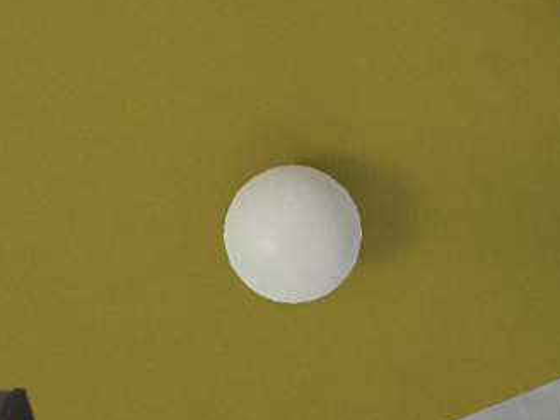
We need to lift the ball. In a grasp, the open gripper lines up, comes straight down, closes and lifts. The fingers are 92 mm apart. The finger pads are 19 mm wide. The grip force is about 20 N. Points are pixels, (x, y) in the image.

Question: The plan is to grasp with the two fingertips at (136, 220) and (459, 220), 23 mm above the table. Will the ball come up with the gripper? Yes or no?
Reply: Yes
